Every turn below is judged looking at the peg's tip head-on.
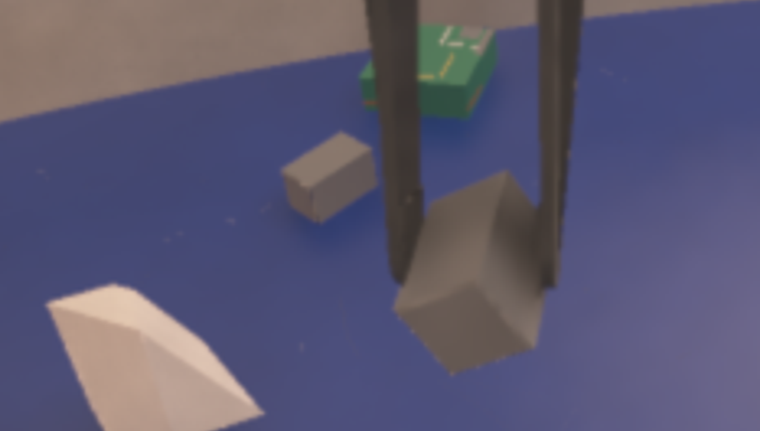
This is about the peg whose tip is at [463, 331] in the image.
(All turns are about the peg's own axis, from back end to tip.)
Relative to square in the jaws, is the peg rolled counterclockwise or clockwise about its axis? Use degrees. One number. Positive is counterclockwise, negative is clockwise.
+29
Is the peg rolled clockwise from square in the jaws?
No
